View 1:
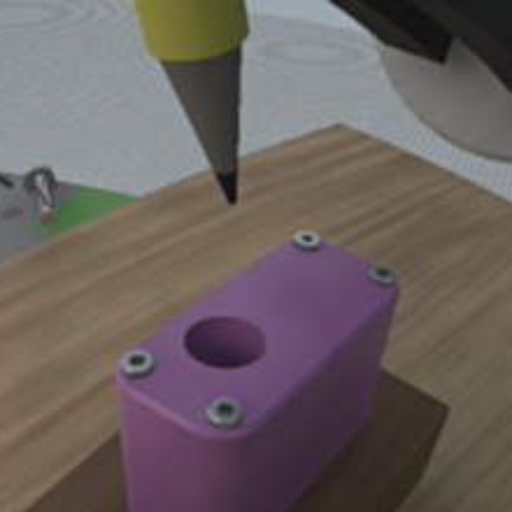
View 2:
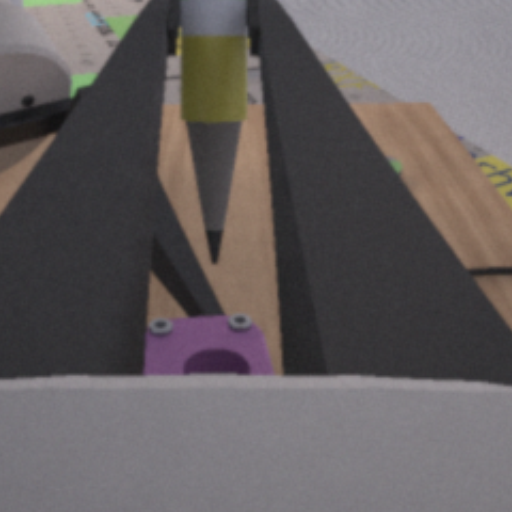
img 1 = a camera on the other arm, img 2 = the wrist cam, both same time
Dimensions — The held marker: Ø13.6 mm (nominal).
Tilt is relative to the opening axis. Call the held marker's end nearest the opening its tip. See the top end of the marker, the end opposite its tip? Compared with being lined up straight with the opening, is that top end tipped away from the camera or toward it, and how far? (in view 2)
Away from the camera, 16.8 degrees.

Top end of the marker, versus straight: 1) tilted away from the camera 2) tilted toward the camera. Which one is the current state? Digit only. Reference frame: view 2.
1

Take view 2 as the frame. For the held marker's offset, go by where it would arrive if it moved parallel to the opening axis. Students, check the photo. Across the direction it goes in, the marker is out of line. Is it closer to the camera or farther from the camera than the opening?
Farther

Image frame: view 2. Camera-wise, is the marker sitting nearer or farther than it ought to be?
farther

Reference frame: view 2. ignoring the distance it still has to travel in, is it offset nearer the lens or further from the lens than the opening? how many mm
further from the lens, 0.8 mm
